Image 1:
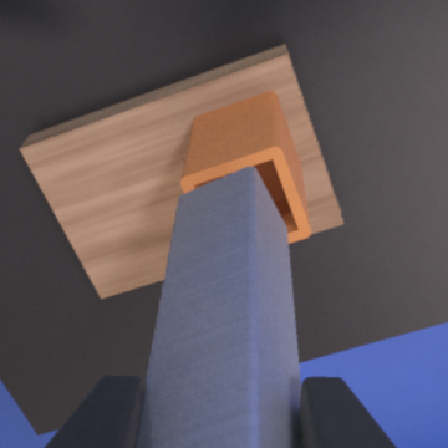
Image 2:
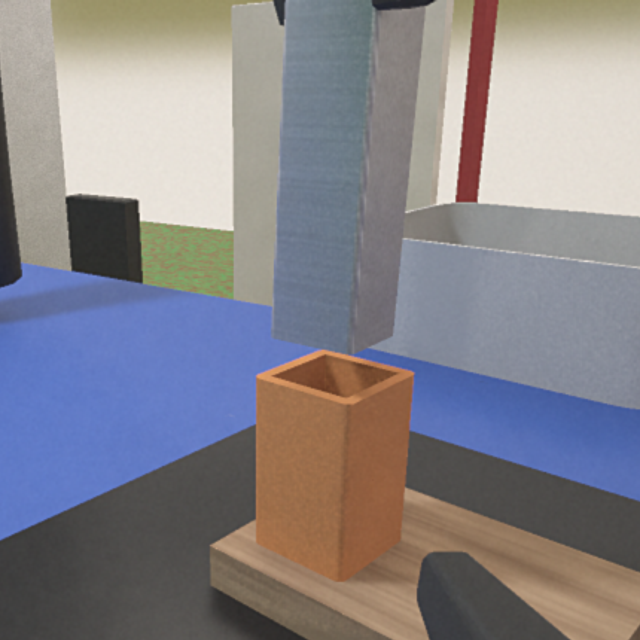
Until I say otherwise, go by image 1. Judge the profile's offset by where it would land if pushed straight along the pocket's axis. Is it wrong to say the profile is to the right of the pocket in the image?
Yes
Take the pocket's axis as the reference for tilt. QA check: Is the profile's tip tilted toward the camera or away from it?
The tip is tilted 2° toward the camera.
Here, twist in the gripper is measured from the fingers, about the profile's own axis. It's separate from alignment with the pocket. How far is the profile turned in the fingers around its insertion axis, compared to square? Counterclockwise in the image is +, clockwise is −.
27°
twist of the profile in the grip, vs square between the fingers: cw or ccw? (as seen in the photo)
ccw
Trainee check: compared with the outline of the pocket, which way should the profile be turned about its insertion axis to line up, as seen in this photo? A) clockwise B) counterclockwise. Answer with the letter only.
A
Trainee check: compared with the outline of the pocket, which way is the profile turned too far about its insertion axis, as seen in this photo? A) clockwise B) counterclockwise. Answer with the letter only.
B
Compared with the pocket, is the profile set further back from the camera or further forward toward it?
Further forward
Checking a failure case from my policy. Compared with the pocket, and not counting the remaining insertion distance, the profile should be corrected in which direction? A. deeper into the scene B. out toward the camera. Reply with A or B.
A
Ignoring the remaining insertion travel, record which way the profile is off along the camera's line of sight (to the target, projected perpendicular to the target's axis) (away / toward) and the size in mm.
Toward, 3.3 mm
